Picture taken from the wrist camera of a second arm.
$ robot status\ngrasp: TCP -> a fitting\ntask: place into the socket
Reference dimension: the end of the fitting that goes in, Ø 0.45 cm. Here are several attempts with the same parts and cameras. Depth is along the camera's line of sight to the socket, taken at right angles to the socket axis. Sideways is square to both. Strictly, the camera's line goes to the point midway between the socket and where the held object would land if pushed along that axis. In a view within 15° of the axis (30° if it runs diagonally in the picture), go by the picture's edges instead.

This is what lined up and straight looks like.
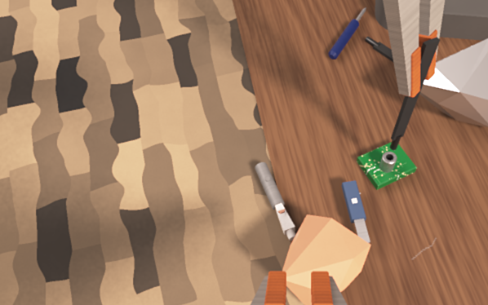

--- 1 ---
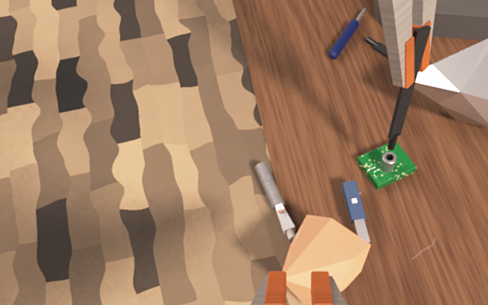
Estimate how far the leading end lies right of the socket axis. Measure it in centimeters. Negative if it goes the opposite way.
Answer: -0.13

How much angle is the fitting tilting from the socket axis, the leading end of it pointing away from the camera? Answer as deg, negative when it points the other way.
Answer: -5

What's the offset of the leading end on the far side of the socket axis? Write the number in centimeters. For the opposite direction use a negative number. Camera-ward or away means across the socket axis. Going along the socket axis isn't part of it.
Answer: -0.25

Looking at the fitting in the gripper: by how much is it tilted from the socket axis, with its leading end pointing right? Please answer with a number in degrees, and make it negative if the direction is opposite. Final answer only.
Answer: 3

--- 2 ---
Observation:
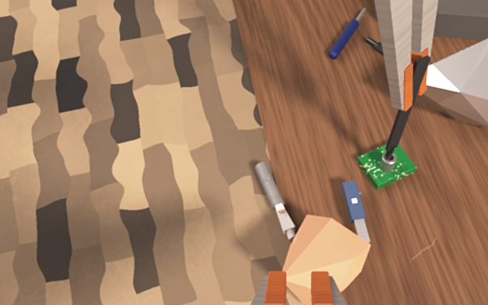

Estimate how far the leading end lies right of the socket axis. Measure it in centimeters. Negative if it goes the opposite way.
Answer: -0.11

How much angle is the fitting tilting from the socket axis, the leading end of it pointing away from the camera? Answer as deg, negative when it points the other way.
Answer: -1

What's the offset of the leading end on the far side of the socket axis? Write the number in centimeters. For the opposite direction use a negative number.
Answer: -0.09

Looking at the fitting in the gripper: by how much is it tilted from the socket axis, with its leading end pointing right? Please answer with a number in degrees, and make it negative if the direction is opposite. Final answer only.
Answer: 0

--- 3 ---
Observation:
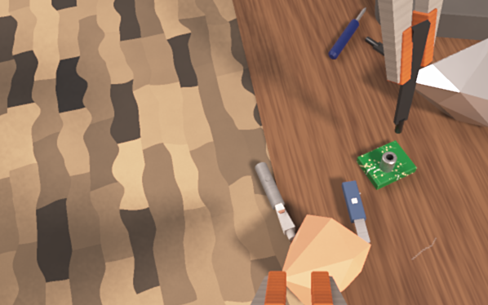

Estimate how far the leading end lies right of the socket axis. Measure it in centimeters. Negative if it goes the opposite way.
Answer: -0.06

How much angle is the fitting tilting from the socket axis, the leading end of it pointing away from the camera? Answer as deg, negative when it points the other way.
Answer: 9

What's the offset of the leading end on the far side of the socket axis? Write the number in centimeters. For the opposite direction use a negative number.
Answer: -0.09

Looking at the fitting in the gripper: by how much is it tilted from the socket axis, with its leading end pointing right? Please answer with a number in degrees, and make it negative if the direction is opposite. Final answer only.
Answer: 4

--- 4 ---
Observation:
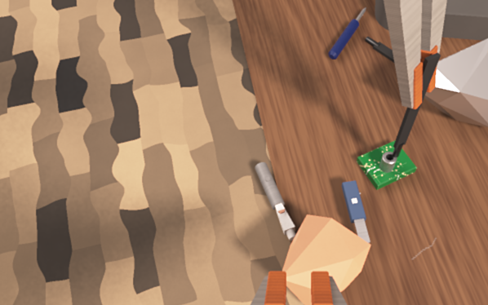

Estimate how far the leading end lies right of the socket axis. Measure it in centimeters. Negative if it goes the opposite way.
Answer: 0.30

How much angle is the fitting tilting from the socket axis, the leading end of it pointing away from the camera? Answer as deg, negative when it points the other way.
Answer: 0

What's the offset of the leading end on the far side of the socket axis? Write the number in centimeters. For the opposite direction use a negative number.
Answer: 0.27

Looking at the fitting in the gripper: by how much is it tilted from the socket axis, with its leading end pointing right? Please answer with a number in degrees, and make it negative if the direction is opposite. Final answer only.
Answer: 0

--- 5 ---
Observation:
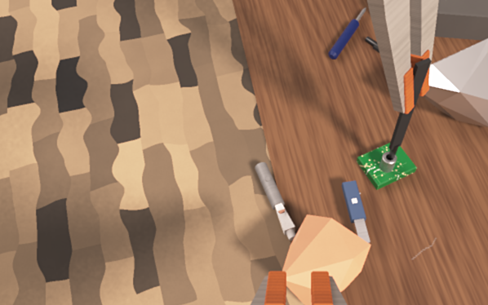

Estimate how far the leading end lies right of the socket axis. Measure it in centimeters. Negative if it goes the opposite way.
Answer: 0.08

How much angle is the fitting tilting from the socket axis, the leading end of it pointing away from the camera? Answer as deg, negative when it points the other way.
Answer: 3

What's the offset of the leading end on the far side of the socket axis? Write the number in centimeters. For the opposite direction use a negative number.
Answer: 0.08

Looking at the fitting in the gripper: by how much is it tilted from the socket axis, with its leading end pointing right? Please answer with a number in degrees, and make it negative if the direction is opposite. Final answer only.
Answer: 1

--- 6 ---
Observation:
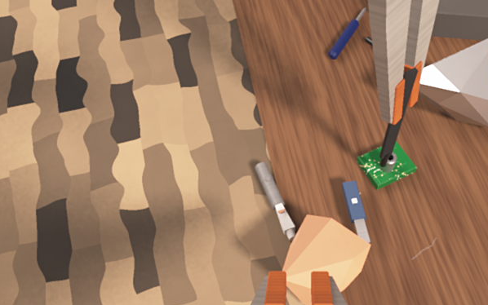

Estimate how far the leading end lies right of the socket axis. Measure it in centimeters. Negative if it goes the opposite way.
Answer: -0.26

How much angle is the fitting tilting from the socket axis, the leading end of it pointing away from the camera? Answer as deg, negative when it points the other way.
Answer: 3

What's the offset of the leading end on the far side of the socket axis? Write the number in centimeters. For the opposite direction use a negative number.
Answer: -0.80

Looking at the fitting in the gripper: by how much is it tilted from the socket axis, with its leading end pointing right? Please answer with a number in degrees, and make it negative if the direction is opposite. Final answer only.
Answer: 1

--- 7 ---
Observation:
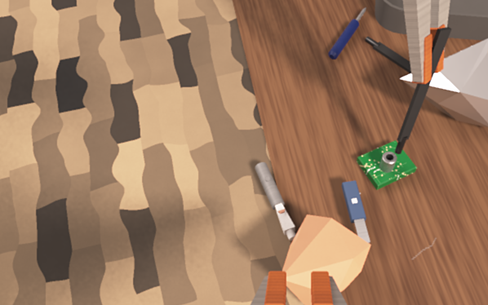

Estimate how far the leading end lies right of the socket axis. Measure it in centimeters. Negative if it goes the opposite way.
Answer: 0.37

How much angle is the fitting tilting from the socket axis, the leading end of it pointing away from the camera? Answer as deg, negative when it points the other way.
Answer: -16

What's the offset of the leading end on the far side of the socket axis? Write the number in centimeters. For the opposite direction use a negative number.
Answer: 0.42

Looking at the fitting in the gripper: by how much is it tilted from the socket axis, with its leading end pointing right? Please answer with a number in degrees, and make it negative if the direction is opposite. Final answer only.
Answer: 0
